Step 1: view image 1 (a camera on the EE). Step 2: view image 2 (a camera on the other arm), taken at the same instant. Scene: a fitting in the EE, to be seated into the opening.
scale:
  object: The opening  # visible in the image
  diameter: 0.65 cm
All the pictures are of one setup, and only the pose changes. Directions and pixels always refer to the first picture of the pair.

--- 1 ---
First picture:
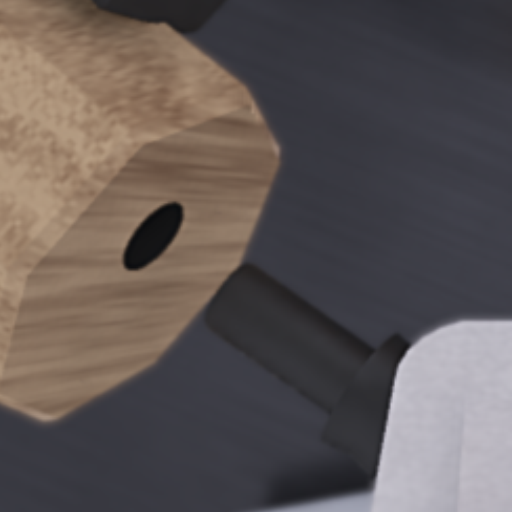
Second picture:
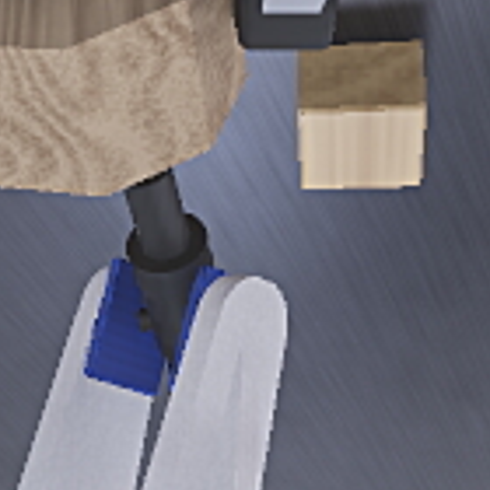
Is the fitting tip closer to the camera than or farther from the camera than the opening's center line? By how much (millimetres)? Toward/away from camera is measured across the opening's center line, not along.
0 mm
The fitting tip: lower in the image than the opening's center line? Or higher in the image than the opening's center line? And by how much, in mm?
0 mm
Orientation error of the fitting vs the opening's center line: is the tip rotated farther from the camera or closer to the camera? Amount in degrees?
4° closer
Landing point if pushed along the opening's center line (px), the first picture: [154, 234]

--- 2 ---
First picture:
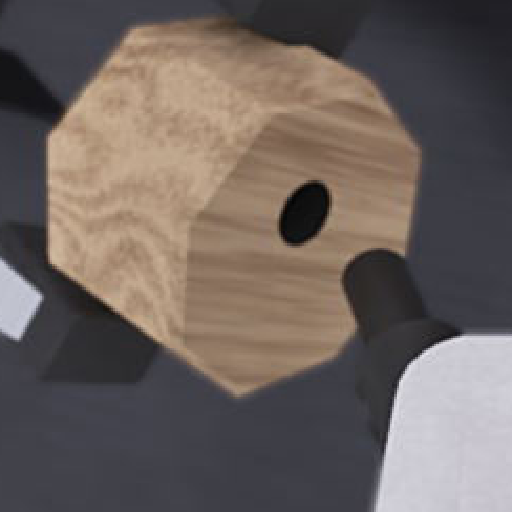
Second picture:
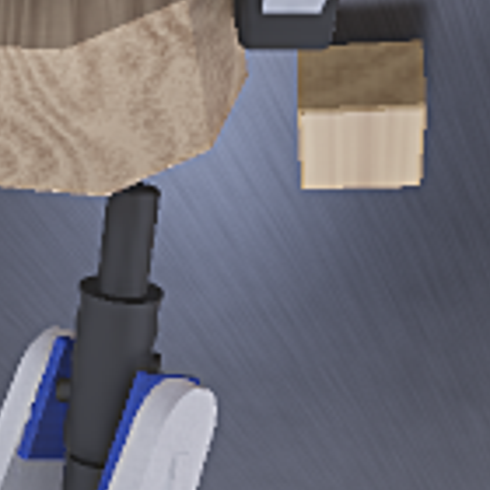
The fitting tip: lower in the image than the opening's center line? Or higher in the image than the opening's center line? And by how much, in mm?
1 mm lower
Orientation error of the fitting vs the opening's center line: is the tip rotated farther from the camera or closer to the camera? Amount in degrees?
21° farther
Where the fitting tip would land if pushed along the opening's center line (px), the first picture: [298, 227]

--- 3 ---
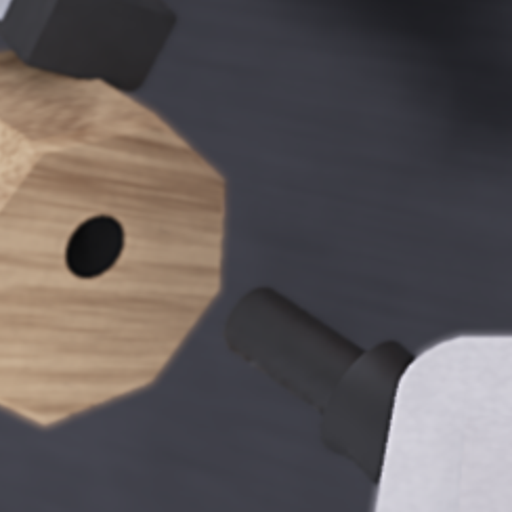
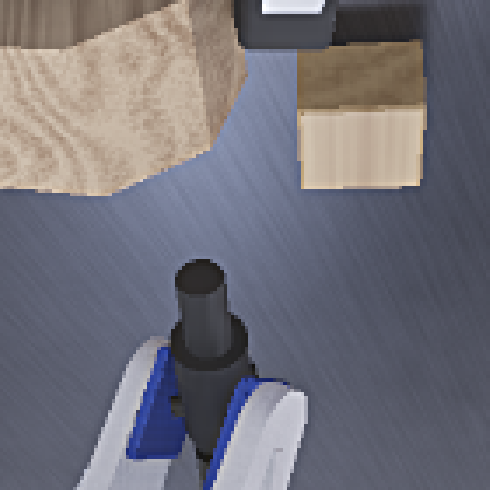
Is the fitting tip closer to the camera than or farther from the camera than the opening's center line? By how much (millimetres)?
4 mm closer
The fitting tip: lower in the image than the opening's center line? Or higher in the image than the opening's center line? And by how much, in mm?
3 mm higher
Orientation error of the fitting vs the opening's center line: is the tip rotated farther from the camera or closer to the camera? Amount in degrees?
7° closer
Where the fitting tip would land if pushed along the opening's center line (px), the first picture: [82, 202]
